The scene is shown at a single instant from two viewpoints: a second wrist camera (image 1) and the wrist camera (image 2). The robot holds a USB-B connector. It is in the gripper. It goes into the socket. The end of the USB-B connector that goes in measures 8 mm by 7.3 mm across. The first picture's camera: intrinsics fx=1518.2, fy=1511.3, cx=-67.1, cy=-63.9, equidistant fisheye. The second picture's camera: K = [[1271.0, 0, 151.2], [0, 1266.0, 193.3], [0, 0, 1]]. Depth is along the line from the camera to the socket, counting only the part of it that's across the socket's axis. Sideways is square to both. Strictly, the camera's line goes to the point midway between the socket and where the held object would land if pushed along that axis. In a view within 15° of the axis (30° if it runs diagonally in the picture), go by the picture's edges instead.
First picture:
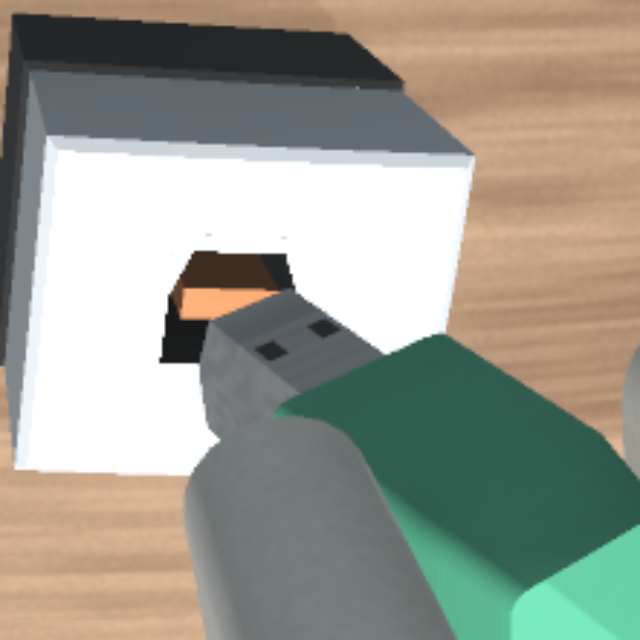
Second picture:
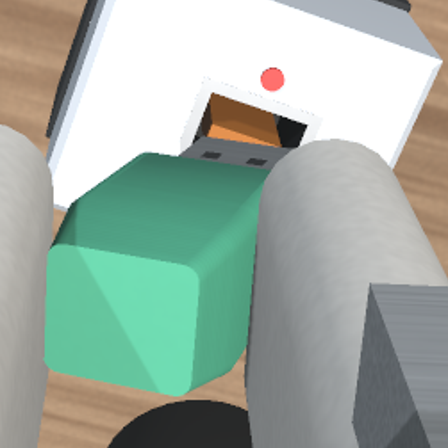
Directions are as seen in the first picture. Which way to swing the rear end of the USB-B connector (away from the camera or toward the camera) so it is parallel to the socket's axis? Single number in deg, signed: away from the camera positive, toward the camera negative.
-10
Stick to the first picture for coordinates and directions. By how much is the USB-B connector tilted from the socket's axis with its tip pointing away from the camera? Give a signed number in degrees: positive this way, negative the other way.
-10
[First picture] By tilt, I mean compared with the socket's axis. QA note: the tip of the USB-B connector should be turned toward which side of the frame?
Right
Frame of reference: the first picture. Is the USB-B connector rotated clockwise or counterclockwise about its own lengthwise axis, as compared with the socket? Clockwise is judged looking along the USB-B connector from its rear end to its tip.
counterclockwise
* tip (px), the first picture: [255, 353]
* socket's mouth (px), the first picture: [232, 309]
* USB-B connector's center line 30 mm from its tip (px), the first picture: [574, 605]
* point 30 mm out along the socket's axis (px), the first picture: [344, 550]
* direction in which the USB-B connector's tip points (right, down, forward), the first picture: [-0.32, -0.17, 0.93]
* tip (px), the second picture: [247, 185]
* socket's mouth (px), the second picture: [243, 150]
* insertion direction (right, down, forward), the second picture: [0.01, -0.38, 0.92]
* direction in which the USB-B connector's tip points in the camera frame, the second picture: [0.31, -0.26, 0.92]
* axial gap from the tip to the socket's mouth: 7.6 mm
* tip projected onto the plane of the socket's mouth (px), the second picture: [242, 152]
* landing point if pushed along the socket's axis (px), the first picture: [232, 305]
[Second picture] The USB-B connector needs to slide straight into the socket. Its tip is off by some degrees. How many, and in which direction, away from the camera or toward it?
10 degrees, away from the camera.
